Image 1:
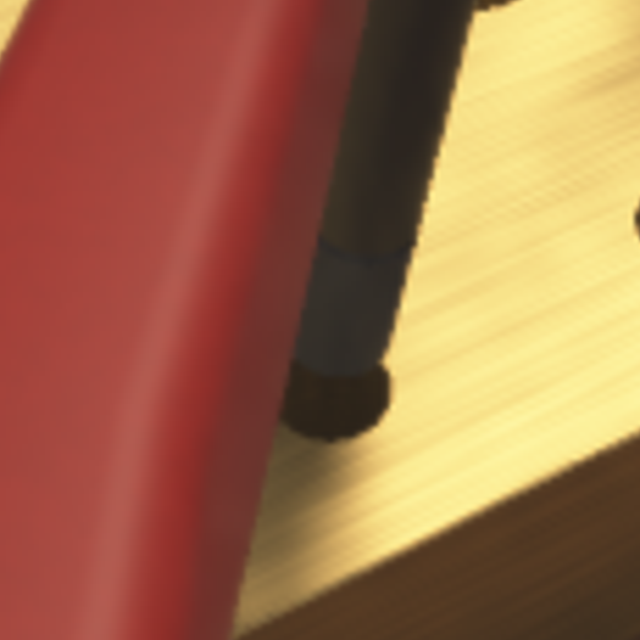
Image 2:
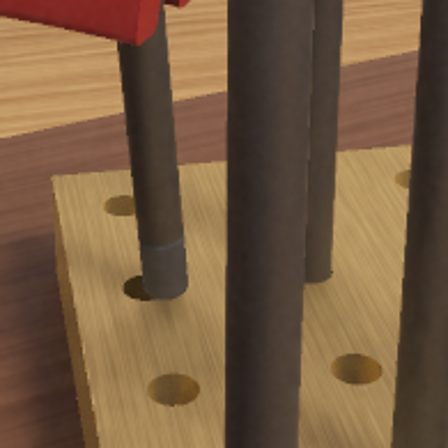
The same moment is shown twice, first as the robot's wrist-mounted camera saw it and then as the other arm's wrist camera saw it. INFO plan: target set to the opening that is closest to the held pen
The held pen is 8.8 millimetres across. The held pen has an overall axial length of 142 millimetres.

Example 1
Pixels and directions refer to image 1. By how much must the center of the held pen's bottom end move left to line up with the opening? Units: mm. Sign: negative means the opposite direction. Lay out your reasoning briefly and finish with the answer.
Leading end at (333, 337), opening at (331, 389)
Gap along the axis ≈ 0.7 mm
Pushed straight in, it lands at (333, 342)
Its miss has a component of 0.6 px right
Scale that way ≈ 13.19 px/mm
Offset = 0.6 / 13.19 = 0.0 mm
Answer: 0.0
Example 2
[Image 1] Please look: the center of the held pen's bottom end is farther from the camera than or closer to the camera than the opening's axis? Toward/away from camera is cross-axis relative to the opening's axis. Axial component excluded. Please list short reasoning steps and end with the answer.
Image 1: leading end at (333, 337), opening at (331, 389)
Image 2: leading end at (166, 288), opening at (145, 287)
Let g be the gap along the axis, d the offset away from image 1's camera, and s the offset to the right in image 1
s ≈ 0.0 mm
In image 1 it looks 3.7 mm out along the axis: 0.63 g + 0.78 d = 3.7
In image 2 it looks -0.3 mm out along the axis: 0.84 g - 0.2 d - 0.5 s = -0.3
Solving: g = 0.6 mm, d = 4.2 mm
Answer: Farther
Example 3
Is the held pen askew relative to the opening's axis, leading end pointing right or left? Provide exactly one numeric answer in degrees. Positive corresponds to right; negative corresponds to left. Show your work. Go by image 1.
Leading end at (333, 337)
20 mm back along its center line: (376, 152)
If it were straight, that would be at (336, 146)
The difference has a component of 40.8 px right
At about 13.8 px/mm, that's 40.8 / 13.8 = 3.0 mm
Its rear end leans asin(3.0 / 20) = 9° that way, so its leading end points left
Answer: -9
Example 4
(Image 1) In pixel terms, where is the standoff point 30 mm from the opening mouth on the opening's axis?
(336, 94)
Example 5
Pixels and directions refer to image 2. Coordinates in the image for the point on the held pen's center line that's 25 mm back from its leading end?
(156, 185)
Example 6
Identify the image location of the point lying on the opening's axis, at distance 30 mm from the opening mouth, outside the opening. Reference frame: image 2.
(143, 151)
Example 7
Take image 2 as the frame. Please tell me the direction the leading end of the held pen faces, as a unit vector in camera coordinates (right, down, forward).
[0.07, 0.85, 0.53]
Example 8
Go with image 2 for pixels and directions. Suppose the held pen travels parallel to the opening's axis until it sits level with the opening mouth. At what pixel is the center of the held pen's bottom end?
(166, 291)
